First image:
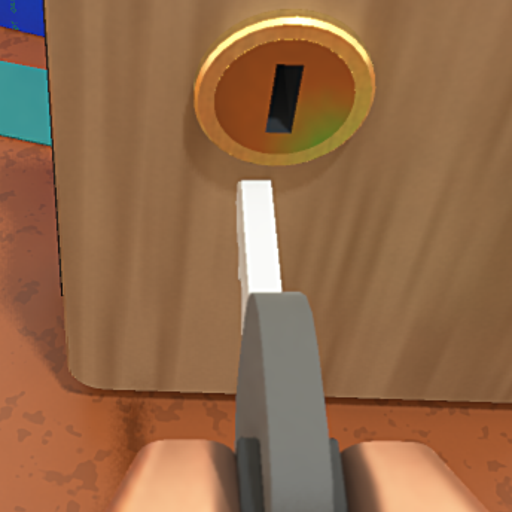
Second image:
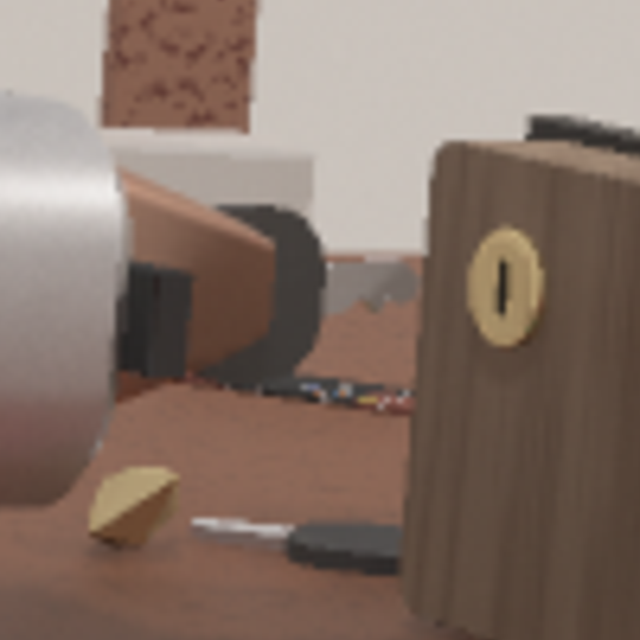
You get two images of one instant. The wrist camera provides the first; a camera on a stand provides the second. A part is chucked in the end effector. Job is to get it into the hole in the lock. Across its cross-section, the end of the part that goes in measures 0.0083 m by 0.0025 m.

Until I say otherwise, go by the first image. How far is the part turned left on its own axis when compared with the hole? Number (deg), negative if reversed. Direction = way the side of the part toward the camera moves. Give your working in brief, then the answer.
Across its tip, its midline runs from [237, 192] to [264, 192]
Matched to the hole, that would run from [237, 191] to [264, 192]
So it's rolled about 2° left
=> 2
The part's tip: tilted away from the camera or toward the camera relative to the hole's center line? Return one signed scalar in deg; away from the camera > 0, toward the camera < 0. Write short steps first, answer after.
Tip at [250, 192]
30 mm back along its center line: [272, 476]
If it were straight, that would be at [270, 474]
The difference has a component of 1.6 px away from the camera
At about 6.86 px/mm, that's 1.6 / 6.86 = 0.2 mm
Its rear end leans asin(0.2 / 30) = 0° that way
=> 0
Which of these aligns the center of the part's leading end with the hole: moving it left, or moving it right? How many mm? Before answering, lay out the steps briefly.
Tip at [250, 192], hole at [284, 99]
Gap along the axis ≈ 13.6 mm
Pushed straight in, it lands at [244, 99]
Its miss has a component of 39.6 px left
Scale that way ≈ 9.94 px/mm
Offset = 39.6 / 9.94 = 4.0 mm
=> 4.0 mm right
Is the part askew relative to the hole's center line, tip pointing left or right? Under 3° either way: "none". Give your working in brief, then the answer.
Tip at [250, 192]
30 mm back along its center line: [272, 476]
If it were straight, that would be at [270, 474]
The difference has a component of 2.4 px right
At about 13.73 px/mm, that's 2.4 / 13.73 = 0.2 mm
Its rear end leans asin(0.2 / 30) = 0° that way
=> none
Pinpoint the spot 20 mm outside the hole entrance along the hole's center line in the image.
[299, 242]
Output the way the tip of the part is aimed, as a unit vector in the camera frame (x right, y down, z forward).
[0.01, -0.79, 0.61]
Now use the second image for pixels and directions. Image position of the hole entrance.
[503, 288]
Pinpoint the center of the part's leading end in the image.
[415, 287]
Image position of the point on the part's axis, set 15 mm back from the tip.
[334, 290]
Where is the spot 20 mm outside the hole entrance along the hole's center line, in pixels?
[396, 291]
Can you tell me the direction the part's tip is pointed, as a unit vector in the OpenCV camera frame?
[0.77, 0.01, 0.64]
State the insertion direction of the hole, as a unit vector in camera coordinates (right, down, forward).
[0.77, 0.02, 0.64]
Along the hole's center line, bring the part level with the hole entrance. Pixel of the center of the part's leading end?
[487, 285]
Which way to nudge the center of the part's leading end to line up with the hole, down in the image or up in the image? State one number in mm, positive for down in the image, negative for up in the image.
0.5
